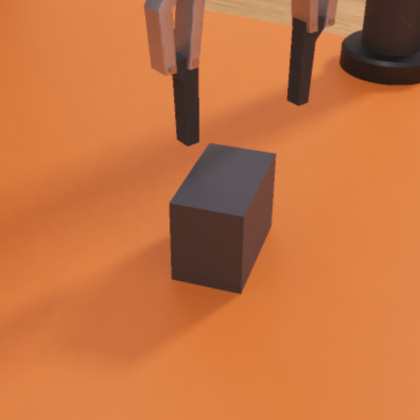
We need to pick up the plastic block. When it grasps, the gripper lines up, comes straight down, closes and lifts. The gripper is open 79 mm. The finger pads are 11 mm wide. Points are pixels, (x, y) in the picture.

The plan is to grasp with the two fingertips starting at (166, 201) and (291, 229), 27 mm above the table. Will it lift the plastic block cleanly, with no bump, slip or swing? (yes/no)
yes
